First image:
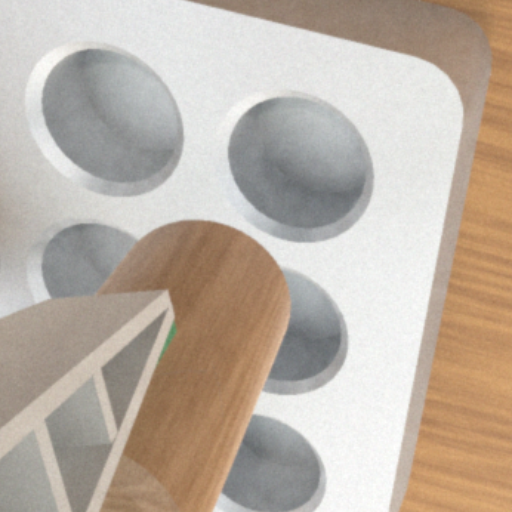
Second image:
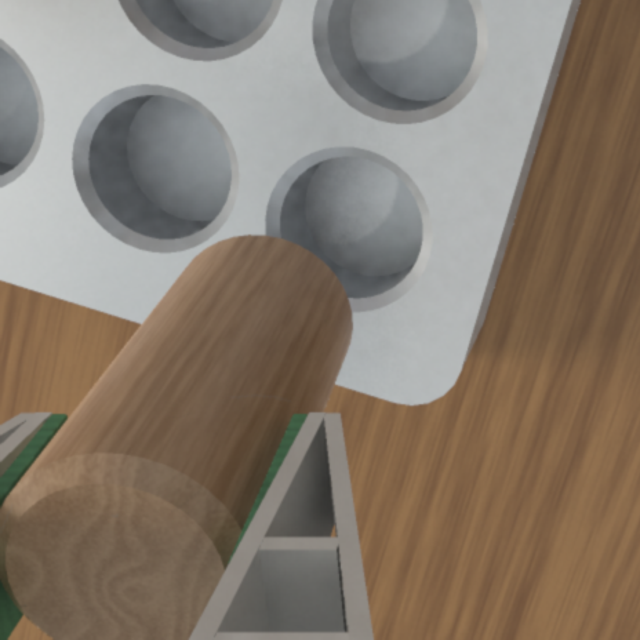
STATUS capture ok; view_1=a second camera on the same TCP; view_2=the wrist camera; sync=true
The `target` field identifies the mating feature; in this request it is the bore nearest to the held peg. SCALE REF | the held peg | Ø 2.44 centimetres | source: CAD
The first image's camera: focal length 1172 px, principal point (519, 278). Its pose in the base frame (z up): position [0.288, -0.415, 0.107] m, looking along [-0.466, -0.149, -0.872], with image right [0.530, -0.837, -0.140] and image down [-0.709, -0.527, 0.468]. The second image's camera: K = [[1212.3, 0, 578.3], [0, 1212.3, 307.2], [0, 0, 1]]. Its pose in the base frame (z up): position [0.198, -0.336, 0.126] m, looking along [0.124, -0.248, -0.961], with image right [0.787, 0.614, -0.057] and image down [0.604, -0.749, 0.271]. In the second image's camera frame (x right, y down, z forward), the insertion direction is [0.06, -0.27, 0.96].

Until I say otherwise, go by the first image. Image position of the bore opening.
(293, 168)
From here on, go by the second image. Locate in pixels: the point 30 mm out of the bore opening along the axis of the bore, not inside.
(300, 273)
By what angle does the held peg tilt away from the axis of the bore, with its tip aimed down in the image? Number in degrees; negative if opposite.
-8
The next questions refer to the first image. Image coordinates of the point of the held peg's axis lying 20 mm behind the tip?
(170, 359)
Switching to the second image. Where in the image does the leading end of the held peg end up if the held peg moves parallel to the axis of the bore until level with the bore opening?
(346, 240)
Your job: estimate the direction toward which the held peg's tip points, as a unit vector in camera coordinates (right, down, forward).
[0.00, -0.41, 0.91]
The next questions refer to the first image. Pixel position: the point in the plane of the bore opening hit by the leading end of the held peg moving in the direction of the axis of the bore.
(302, 170)
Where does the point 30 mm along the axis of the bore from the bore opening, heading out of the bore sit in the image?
(233, 243)
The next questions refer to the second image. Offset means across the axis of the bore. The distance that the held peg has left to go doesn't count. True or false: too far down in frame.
True
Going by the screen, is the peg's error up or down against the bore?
The error is down on the screen.
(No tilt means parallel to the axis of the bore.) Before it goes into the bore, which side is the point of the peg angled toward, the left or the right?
It's angled toward the left.
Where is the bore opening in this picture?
(348, 231)
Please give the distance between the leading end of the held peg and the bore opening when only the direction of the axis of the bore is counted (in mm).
45.2 mm
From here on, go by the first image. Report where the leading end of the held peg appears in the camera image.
(208, 293)
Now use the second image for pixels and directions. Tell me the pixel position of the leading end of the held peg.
(267, 312)
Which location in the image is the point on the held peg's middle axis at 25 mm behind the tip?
(217, 398)
